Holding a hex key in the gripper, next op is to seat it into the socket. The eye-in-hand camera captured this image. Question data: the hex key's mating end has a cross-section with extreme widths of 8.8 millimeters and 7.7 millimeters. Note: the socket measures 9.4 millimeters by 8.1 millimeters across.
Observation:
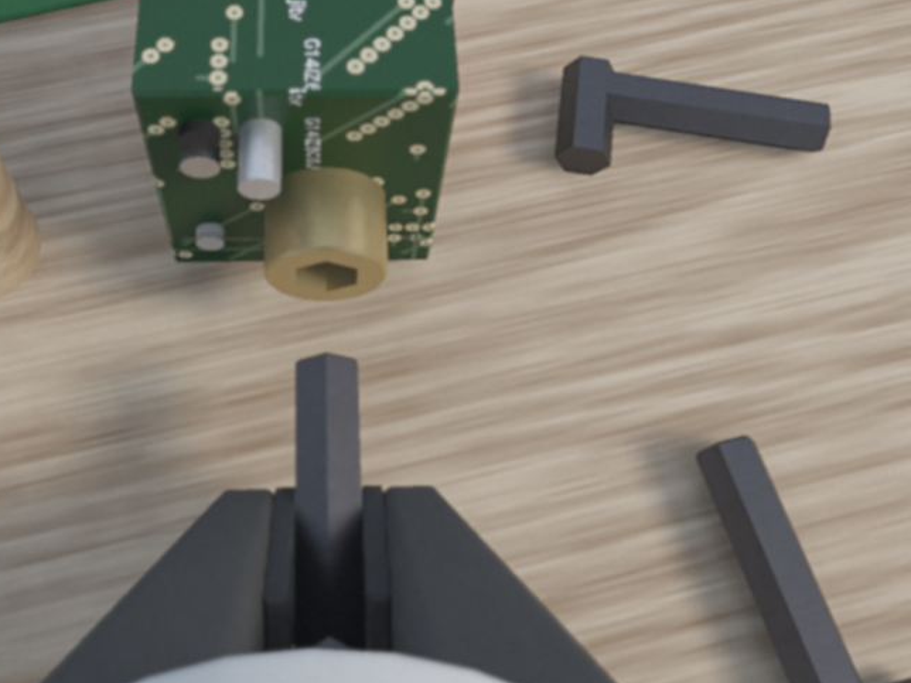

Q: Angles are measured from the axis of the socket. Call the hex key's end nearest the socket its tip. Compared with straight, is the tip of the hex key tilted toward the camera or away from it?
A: The tip is tilted 3° away from the camera.
